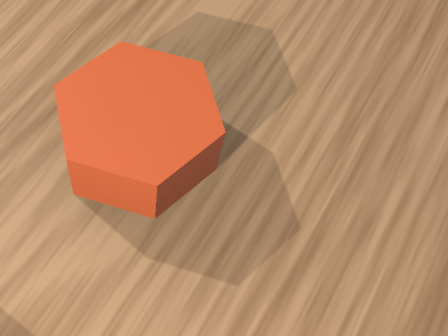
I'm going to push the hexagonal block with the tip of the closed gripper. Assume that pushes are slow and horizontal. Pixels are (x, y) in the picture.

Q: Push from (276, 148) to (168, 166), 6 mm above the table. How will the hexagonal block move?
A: It slides, and turns clockwise by about 25° (seen from above).
